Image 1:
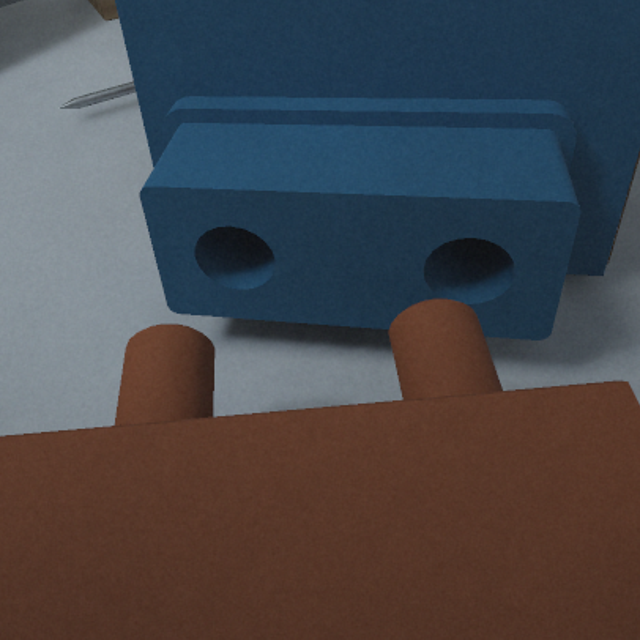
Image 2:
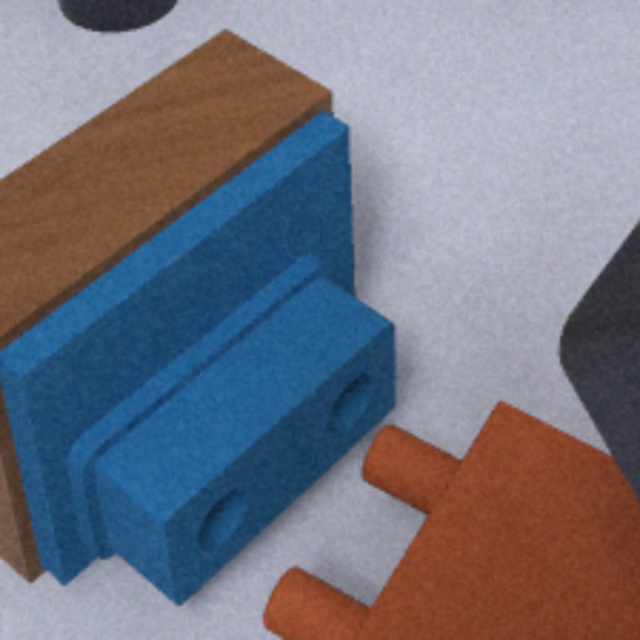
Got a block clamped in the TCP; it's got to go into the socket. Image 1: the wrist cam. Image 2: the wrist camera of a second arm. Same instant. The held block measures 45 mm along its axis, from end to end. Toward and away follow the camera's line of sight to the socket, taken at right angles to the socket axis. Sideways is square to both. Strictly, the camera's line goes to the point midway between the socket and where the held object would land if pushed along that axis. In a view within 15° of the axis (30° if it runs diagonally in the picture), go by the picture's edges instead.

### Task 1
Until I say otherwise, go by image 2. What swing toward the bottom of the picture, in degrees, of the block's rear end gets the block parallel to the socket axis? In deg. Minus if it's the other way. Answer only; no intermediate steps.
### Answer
8.3

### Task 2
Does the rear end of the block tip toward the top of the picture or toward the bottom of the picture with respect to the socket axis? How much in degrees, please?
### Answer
up, 8.3°

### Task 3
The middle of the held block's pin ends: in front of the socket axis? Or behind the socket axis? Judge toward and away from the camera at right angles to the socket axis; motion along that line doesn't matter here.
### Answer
in front

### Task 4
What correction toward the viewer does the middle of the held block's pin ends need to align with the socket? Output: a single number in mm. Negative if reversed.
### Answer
-1.7

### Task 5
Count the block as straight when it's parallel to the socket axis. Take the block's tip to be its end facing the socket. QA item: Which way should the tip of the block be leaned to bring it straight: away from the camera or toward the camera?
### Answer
The tip should be leaned 11.3° away from the camera.

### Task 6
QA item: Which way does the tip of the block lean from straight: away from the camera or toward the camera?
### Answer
The tip leans 11.3° toward the camera.

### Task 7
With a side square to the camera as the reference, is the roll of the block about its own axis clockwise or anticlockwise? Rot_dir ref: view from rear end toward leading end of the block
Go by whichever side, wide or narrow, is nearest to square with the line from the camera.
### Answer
clockwise
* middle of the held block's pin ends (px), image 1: x=301, y=335
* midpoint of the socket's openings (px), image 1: x=347, y=265
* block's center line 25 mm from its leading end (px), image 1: x=327, y=614
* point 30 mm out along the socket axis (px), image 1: x=311, y=523
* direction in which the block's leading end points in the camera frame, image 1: [-0.05, -0.68, 0.73]
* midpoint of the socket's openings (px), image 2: x=289, y=460
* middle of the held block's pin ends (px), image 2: x=328, y=520
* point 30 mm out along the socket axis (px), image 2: x=451, y=582
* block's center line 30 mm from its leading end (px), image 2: x=523, y=627
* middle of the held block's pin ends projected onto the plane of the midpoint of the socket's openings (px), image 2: x=271, y=476
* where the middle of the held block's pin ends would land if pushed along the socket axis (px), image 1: x=315, y=263
